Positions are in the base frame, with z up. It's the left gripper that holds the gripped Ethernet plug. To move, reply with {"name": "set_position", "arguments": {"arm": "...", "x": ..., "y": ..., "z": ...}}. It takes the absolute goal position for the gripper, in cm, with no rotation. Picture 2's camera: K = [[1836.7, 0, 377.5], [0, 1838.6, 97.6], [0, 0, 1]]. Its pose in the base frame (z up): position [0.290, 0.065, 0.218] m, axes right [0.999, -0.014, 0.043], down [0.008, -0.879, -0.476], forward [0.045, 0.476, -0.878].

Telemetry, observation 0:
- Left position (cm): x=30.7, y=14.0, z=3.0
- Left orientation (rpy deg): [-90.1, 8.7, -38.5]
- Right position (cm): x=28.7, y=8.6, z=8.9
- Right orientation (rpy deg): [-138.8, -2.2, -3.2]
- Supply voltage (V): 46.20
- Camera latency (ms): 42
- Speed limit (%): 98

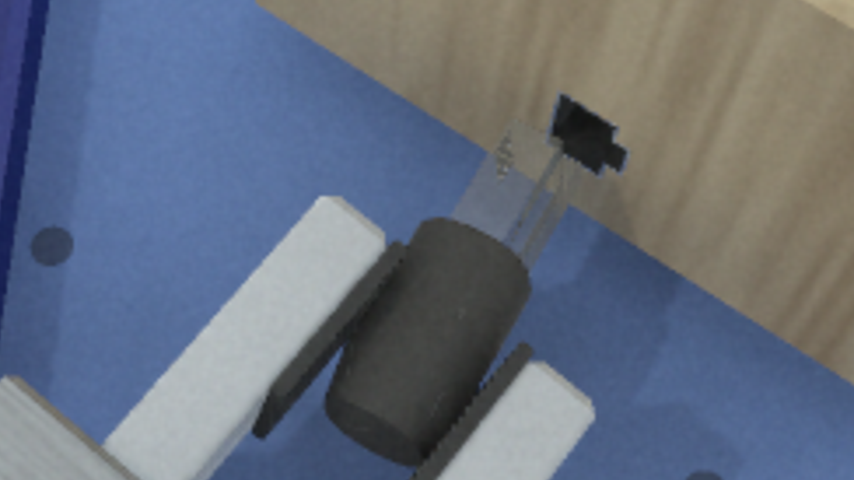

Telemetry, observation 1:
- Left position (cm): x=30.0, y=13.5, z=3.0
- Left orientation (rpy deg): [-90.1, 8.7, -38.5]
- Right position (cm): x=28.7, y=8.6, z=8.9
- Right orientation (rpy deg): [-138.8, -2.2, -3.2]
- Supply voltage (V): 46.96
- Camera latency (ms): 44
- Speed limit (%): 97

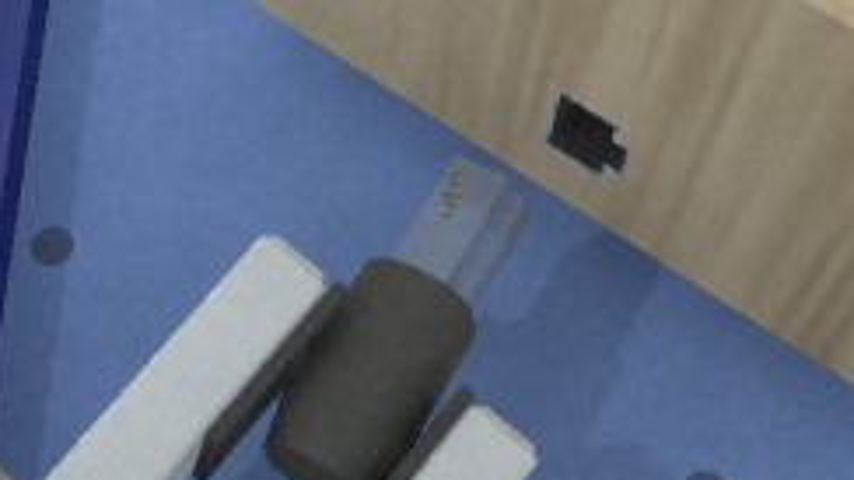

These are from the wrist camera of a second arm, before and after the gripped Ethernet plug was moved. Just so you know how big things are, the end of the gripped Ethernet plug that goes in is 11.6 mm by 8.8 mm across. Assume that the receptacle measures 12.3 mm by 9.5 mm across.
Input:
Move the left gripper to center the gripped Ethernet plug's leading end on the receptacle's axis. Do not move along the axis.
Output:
{"name": "set_position", "arguments": {"arm": "left", "x": 30.4, "y": 13.2, "z": 3.0}}
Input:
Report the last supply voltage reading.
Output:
46.96 V
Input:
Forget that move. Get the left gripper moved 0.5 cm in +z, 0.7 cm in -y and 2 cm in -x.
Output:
{"name": "set_position", "arguments": {"arm": "left", "x": 28.0, "y": 12.8, "z": 3.5}}
